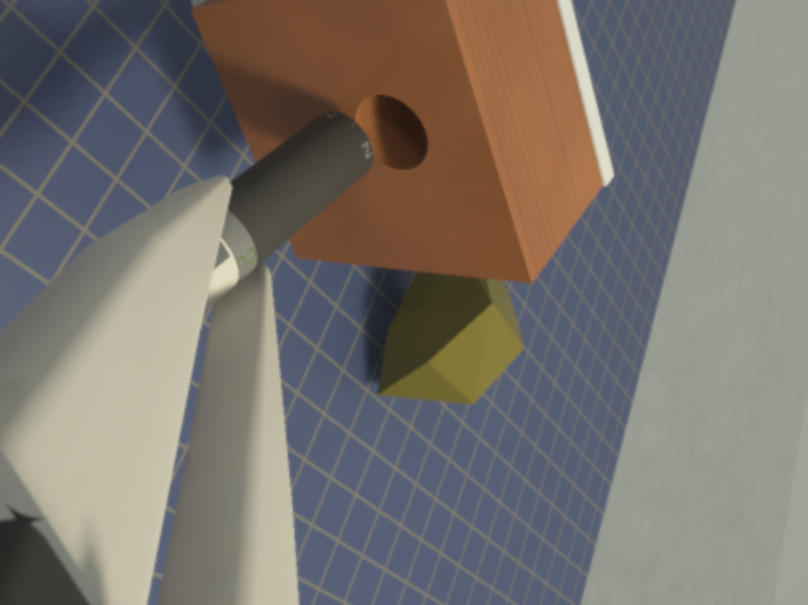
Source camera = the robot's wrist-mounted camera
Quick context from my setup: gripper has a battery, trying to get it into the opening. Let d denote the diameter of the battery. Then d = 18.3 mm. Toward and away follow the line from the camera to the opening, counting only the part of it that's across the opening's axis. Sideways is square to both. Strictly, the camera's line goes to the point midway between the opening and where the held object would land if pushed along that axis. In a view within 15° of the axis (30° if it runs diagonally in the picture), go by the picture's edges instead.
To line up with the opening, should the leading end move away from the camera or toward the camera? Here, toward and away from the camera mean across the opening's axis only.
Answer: toward
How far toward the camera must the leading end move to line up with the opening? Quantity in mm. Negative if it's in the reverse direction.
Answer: 12
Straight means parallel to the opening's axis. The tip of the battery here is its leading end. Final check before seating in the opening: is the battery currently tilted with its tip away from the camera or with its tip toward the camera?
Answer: It is tilted with its tip 2.5° toward the camera.
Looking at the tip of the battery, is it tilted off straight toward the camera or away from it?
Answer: Toward
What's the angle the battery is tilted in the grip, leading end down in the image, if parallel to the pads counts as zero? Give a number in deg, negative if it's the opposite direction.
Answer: 0.1
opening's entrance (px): (390, 133)
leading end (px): (344, 143)
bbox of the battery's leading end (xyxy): [315, 110, 374, 174]
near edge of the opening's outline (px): (414, 112)
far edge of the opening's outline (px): (368, 151)
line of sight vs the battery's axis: 50.7 degrees
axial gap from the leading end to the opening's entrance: 3 mm
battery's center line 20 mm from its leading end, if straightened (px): (295, 184)
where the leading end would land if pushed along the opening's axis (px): (350, 138)
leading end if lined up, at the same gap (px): (384, 138)
